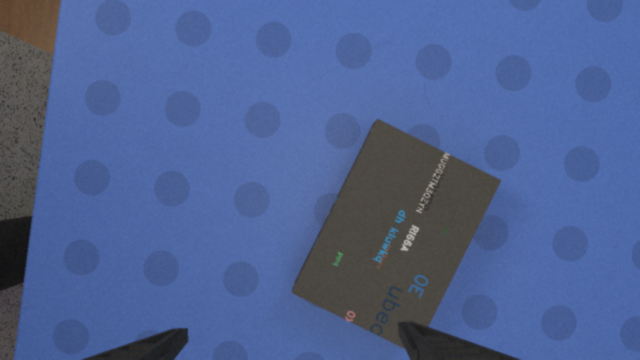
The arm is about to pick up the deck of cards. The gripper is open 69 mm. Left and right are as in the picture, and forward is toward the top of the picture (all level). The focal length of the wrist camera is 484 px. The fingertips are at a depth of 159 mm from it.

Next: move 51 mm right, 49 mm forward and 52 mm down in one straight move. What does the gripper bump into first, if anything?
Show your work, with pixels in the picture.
Path of the gripper's tip: (293, 331) to (416, 179)
Height above the table: 103 mm to 51 mm
Nothing is in the way.
Answer: Nothing
